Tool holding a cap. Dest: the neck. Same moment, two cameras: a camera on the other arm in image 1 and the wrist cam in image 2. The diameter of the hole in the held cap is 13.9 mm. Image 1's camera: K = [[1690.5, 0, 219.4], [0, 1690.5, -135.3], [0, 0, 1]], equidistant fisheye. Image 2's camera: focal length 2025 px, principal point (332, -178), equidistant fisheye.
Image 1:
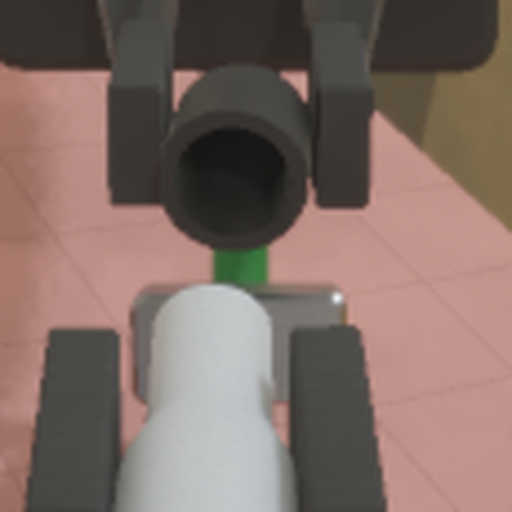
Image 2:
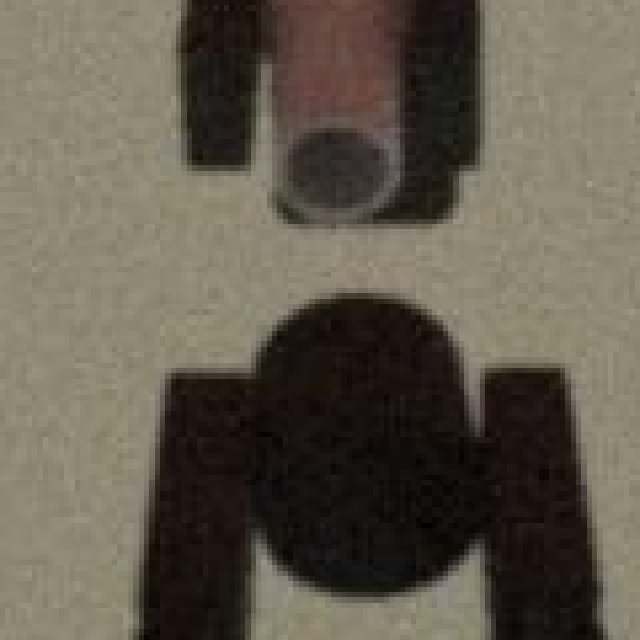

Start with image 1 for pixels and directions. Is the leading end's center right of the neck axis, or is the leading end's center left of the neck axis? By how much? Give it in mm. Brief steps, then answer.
Leading end at (232, 182), neck at (212, 332)
Gap along the axis ≈ 27.4 mm
Pushed straight on, it lands at (230, 309)
Its miss has a component of 17.5 px right
Scale that way ≈ 9.54 px/mm
Offset = 17.5 / 9.54 = 1.8 mm
Answer: right, 1.8 mm
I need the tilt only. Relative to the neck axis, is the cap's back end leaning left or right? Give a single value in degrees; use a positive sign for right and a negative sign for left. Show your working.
Leading end at (232, 182)
10 mm back along its center line: (237, 154)
If it were straight, that would be at (233, 143)
The difference has a component of 5.3 px right
At about 8.05 px/mm, that's 5.3 / 8.05 = 0.7 mm
Its back end leans asin(0.7 / 10) = 4° that way, so its leading end points left
Answer: 4
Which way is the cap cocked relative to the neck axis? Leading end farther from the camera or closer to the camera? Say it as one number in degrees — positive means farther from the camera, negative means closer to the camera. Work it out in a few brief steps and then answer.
Leading end at (232, 182)
10 mm back along its center line: (237, 154)
If it were straight, that would be at (233, 143)
The difference has a component of 10.8 px farther from the camera
At about 7.06 px/mm, that's 10.8 / 7.06 = 1.5 mm
Its back end leans asin(1.5 / 10) = 9° that way, so its leading end points closer to the camera
Answer: -9
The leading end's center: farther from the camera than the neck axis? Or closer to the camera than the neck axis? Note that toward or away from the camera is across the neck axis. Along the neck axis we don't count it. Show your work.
Leading end at (232, 182), neck at (212, 332)
Gap along the axis ≈ 27.4 mm
Pushed straight on, it lands at (230, 309)
Its miss has a component of 23.2 px closer to the camera
Scale that way ≈ 7.81 px/mm
Offset = 23.2 / 7.81 = 3.0 mm
Answer: closer
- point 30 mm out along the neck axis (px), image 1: (216, 192)
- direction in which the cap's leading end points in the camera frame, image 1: [-0.08, 0.17, -0.98]
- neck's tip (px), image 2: (335, 170)
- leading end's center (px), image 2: (357, 381)
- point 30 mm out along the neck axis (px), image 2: (334, 376)
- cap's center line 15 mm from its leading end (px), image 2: (369, 482)
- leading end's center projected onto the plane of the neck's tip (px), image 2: (355, 194)
